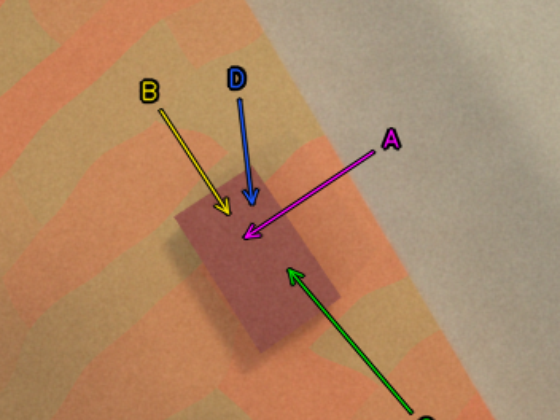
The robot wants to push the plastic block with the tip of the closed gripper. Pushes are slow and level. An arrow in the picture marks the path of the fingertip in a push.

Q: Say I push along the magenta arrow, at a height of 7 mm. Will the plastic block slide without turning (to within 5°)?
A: No.
